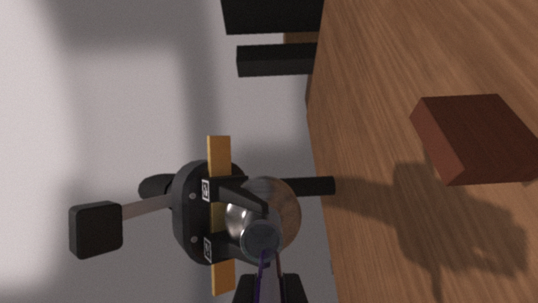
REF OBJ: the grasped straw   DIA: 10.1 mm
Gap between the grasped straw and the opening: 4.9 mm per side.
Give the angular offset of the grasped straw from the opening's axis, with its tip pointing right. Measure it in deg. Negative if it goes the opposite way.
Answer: 0
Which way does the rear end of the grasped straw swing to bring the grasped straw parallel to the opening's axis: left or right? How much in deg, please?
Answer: 0 degrees
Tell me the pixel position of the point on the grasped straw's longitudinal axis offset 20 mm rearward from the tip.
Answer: (269, 275)
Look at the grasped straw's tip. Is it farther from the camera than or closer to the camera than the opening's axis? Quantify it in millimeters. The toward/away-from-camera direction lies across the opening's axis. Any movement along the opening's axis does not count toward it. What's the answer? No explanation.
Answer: 1.8 mm farther
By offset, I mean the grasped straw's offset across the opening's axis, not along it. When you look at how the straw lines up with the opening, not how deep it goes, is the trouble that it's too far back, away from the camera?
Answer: Yes
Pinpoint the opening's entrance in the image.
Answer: (261, 241)
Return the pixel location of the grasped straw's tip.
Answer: (269, 258)
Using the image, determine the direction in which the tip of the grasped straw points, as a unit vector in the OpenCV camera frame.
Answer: [-0.02, 0.08, 1.00]
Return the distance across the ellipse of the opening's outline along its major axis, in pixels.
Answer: 36
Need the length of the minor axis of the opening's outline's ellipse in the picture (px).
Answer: 35
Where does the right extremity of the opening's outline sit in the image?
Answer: (279, 241)
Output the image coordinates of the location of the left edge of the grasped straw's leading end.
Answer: (259, 258)
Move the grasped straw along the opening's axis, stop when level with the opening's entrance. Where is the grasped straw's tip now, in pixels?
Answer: (269, 244)
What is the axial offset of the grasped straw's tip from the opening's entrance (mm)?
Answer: 15.6
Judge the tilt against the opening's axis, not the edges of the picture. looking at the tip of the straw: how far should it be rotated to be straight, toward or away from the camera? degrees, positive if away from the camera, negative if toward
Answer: -7°
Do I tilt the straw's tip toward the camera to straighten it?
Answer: Yes.
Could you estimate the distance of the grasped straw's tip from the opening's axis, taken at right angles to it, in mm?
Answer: 4.6
